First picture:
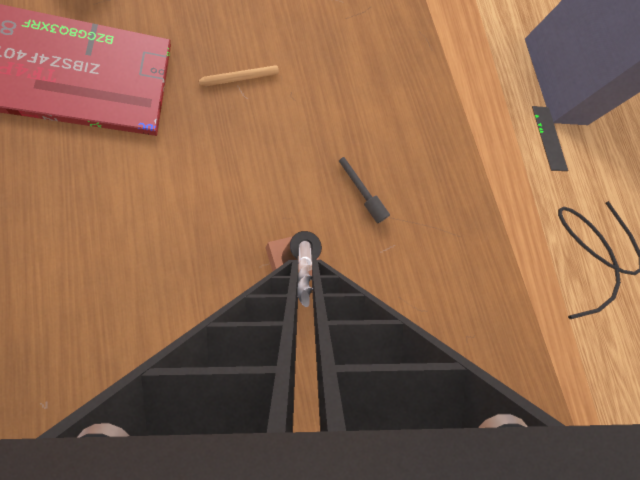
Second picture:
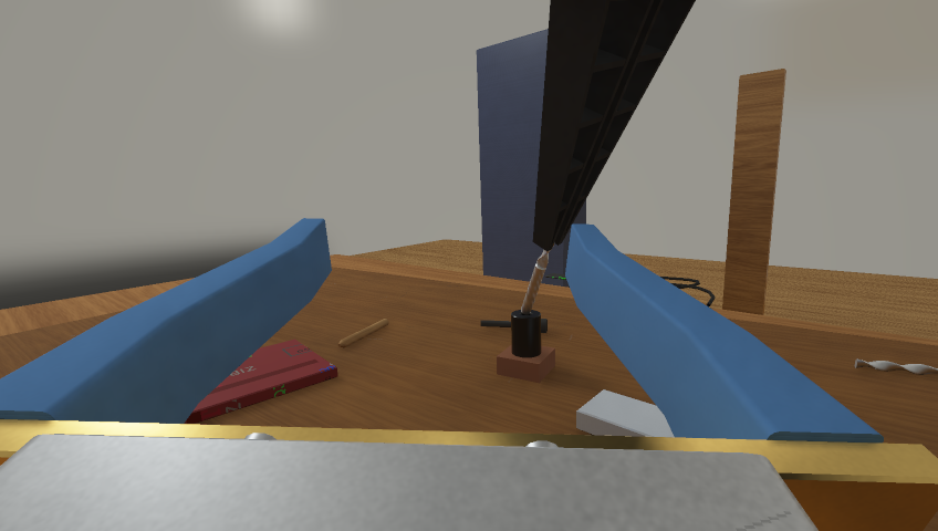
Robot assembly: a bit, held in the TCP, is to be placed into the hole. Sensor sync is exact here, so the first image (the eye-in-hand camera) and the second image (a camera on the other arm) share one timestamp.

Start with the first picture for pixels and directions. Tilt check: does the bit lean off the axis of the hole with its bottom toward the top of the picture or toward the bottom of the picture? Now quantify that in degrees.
29 degrees up
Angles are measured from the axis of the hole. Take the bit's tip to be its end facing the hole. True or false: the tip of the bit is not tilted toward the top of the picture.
False
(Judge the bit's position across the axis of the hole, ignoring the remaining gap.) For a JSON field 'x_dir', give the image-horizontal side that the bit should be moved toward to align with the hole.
right
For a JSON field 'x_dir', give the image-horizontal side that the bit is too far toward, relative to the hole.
left
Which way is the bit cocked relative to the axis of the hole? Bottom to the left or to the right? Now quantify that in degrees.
11 degrees right
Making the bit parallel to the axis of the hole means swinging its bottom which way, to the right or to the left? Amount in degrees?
11 degrees left
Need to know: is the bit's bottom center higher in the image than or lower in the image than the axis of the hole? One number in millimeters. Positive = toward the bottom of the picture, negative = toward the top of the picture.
+1
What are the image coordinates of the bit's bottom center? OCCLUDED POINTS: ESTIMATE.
(304, 246)
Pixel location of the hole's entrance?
(306, 246)
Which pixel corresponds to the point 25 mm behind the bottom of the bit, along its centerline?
(305, 258)
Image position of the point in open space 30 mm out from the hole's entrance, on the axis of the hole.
(323, 225)
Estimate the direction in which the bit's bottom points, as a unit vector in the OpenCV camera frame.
[-0.03, -0.21, 0.98]
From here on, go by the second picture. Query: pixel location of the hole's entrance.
(525, 313)
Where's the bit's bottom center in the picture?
(525, 311)
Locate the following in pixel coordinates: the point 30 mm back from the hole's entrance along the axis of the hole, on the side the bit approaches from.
(525, 259)
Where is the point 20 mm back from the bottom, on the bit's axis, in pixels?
(534, 285)
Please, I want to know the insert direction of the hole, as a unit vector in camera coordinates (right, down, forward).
[0.04, 0.98, 0.19]
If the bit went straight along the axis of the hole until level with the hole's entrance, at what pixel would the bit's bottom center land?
(525, 313)
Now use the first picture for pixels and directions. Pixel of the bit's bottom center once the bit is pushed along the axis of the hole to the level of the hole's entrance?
(304, 247)
